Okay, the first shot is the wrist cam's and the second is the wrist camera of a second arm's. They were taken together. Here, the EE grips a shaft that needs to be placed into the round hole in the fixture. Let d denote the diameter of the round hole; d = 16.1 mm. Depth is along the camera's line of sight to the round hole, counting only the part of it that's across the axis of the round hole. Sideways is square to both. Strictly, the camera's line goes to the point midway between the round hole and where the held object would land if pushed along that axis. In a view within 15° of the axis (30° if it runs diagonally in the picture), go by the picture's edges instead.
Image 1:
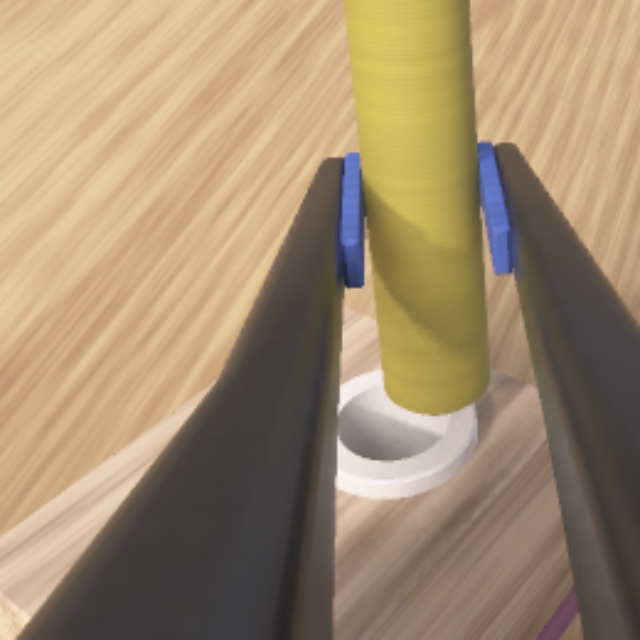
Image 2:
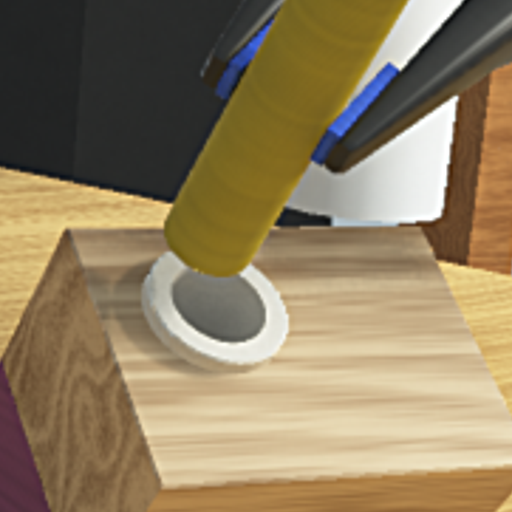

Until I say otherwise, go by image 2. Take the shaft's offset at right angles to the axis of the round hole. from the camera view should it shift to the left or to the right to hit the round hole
to the right

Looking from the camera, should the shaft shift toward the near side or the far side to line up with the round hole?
Near side

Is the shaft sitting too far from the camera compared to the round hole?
Yes

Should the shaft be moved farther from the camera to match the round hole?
No
